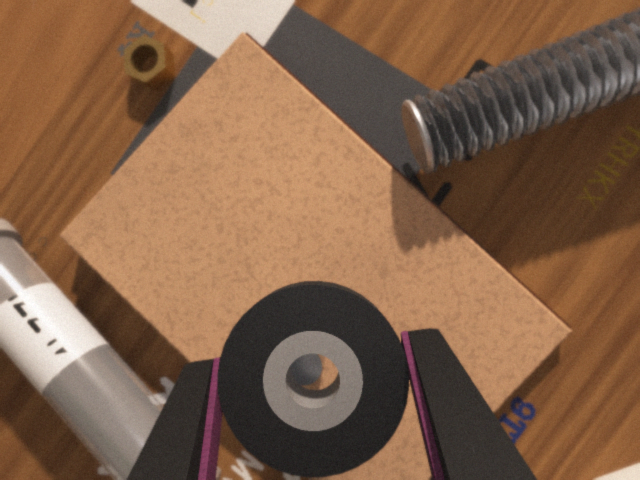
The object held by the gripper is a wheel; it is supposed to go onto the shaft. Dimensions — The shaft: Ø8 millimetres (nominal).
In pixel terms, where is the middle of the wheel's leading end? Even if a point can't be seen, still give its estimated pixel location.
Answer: (314, 365)
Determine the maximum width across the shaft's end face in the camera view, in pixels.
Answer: 38
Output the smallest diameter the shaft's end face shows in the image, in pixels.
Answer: 37
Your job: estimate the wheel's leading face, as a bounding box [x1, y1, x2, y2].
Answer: [230, 280, 399, 451]
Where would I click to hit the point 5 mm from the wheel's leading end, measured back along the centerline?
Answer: (313, 372)
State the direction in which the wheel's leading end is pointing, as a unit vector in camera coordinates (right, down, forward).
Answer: [0.02, 0.01, 1.00]
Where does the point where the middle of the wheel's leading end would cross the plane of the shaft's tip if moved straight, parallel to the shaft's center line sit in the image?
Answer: (315, 362)
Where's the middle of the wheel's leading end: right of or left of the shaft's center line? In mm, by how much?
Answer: 2.3 mm right
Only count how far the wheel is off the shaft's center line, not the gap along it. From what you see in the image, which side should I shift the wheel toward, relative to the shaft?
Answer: The left
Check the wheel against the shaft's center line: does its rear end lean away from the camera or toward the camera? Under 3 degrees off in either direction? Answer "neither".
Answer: neither
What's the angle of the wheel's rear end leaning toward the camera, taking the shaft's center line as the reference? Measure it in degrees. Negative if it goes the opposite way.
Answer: 1
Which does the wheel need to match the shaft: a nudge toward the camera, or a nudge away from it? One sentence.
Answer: It needs a nudge away from the camera.
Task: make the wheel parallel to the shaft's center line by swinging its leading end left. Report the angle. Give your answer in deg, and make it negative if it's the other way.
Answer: -2
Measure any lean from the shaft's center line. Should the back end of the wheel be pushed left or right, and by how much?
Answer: Left, 2°
